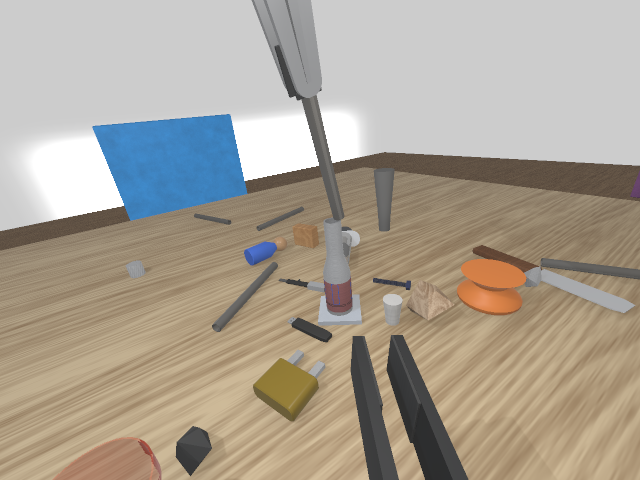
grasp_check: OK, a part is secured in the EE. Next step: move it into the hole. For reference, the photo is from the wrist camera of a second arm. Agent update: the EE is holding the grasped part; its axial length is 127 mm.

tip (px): x=338, y=216
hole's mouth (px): x=332, y=220
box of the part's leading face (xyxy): [333, 213, 344, 220]
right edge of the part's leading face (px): x=344, y=215
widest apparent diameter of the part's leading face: 11 px
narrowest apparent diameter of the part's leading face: 7 px
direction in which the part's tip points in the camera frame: [0.24, 0.71, 0.67]
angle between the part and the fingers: 0°
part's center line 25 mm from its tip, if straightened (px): x=336, y=189
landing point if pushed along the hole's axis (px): x=339, y=218

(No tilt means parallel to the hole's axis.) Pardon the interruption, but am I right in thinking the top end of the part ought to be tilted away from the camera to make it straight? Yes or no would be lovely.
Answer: Yes

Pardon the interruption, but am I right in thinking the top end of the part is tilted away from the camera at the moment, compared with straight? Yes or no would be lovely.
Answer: No

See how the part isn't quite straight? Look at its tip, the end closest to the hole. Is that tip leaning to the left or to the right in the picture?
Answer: Right

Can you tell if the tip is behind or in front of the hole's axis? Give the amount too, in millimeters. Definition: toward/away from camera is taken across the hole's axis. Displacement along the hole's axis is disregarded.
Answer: Unclear from this view: probably between 2.0 mm in front and 9.0 mm behind. A closer look or another angle would help.
